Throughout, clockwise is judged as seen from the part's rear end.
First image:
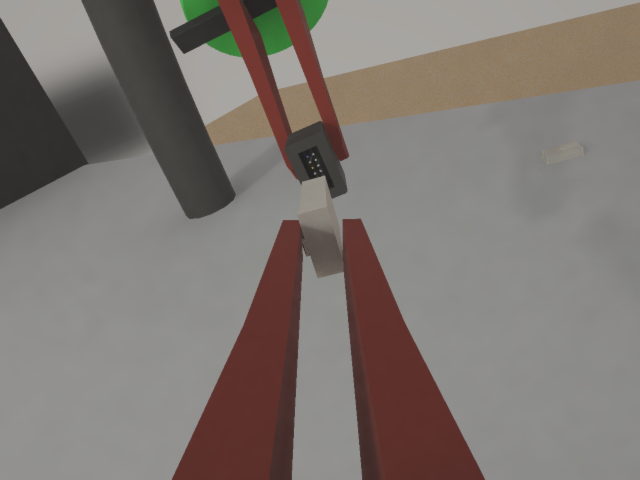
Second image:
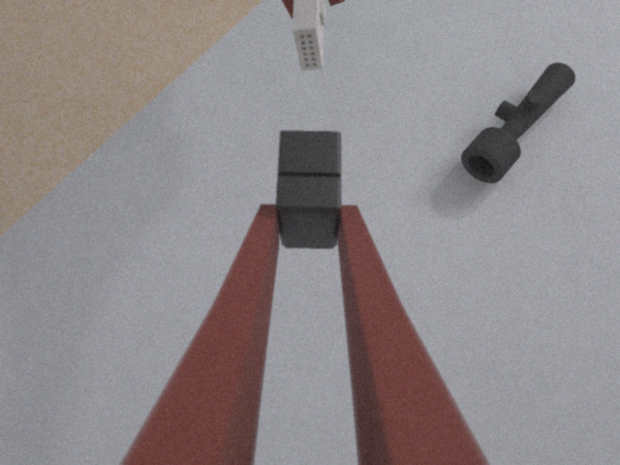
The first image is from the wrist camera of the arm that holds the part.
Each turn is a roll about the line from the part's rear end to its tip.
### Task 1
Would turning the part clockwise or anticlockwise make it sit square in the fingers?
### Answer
Clockwise
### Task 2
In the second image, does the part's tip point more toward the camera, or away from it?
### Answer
Toward
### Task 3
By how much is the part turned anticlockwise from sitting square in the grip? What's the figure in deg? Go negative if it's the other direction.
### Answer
+14.6
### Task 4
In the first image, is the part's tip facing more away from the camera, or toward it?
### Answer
Away
